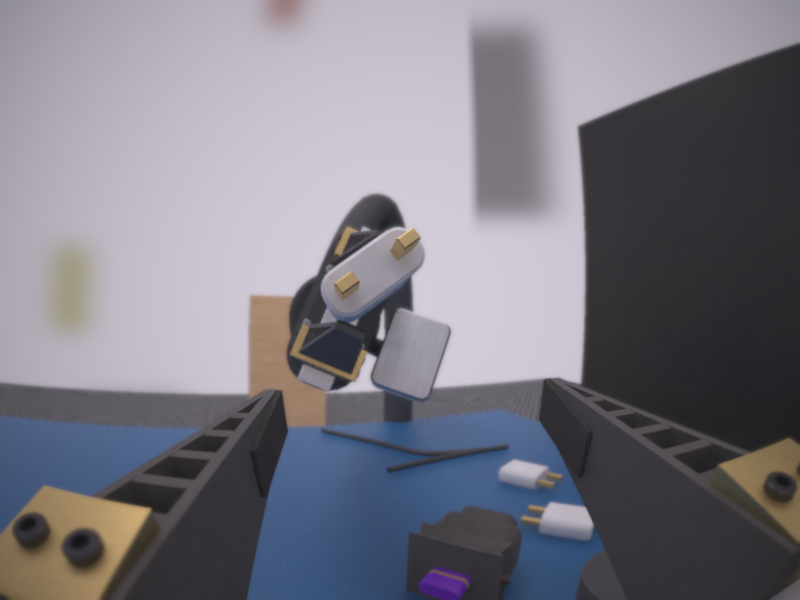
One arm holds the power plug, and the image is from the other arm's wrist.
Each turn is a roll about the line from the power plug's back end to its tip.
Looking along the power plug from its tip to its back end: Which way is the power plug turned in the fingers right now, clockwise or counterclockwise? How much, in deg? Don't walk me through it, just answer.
31° clockwise
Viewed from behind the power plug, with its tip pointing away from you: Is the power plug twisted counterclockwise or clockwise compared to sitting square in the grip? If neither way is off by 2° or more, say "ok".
Counterclockwise
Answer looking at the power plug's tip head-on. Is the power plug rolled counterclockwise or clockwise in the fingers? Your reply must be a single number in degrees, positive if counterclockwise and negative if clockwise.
-31
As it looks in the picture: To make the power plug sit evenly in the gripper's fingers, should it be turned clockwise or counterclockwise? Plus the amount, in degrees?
31° counterclockwise
